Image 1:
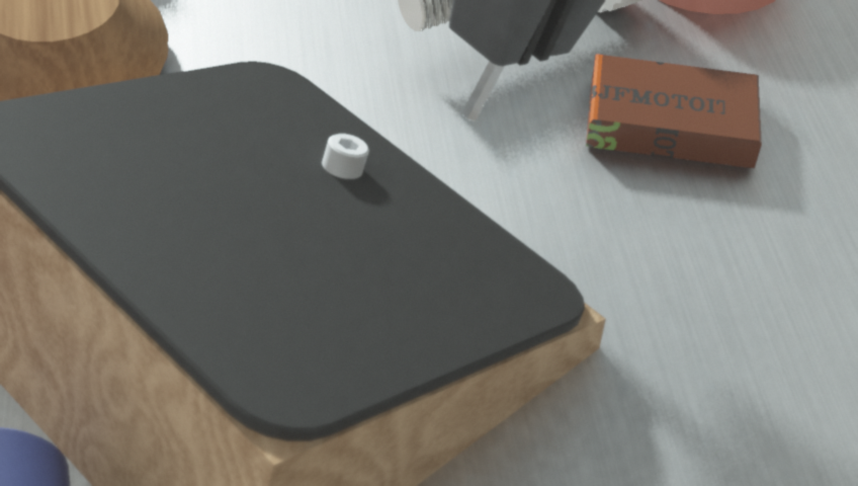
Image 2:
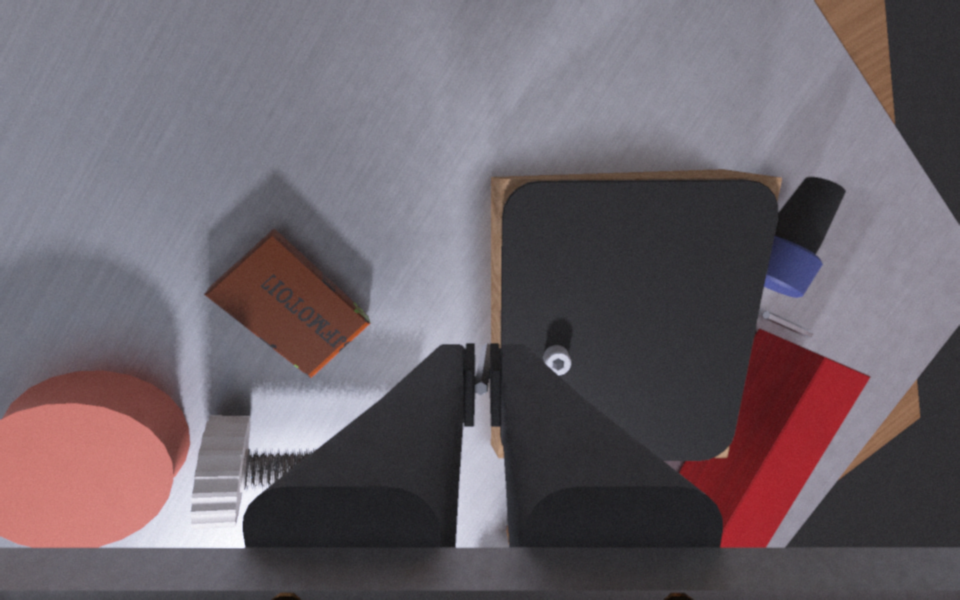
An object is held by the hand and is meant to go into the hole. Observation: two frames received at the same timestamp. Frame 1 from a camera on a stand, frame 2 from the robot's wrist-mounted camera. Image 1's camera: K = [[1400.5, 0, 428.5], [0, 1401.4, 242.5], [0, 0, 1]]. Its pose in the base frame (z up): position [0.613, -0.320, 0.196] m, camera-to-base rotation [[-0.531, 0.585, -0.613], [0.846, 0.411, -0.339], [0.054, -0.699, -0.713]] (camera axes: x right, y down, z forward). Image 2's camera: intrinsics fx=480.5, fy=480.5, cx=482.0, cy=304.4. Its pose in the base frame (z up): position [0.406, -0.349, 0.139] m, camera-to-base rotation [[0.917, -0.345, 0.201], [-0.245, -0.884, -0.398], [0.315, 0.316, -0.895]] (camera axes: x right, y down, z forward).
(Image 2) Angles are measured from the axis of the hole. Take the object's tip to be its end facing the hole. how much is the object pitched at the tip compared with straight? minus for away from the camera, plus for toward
-8.1°
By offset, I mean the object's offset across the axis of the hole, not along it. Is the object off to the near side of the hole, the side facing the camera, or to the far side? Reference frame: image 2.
near
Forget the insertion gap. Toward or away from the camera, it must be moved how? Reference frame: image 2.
Away from the camera
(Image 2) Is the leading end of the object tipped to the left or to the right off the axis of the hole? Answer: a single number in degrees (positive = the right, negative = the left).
1.6
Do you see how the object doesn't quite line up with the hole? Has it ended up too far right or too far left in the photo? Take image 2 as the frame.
It's ended up too far left.
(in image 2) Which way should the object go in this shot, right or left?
It should go right.
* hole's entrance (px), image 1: (349, 144)
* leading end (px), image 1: (468, 116)
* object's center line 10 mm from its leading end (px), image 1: (491, 74)
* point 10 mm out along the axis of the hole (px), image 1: (362, 97)
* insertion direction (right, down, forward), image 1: [-0.28, 0.81, 0.52]
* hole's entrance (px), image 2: (558, 364)
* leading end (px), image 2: (487, 348)
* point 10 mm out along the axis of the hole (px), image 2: (563, 380)
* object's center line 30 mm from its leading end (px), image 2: (480, 388)
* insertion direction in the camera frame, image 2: [0.00, -0.33, 0.94]
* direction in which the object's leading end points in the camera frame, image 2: [0.06, -0.21, 0.98]
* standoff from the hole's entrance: 7.2 mm
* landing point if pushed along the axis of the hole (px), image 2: (486, 338)
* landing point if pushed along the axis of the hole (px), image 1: (458, 147)
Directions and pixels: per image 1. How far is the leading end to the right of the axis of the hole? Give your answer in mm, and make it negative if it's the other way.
19.9
